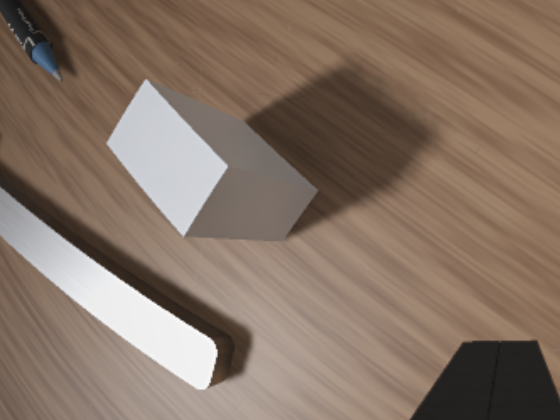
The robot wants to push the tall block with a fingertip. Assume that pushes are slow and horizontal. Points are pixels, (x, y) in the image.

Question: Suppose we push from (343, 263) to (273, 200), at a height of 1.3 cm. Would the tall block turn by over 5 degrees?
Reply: No.
